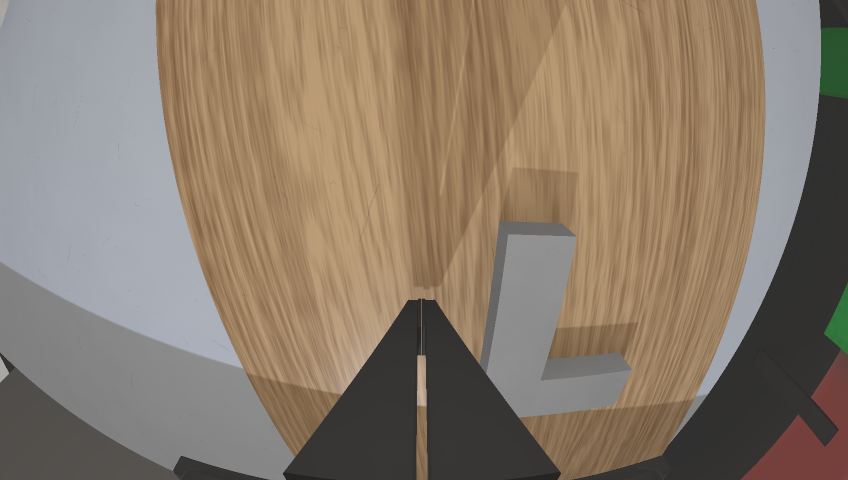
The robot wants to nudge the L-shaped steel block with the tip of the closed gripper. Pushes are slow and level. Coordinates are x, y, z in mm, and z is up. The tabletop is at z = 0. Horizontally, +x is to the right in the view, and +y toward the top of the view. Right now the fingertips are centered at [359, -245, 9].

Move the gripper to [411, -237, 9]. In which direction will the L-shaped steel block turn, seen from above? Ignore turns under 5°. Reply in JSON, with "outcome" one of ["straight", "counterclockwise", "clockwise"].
{"outcome": "clockwise"}
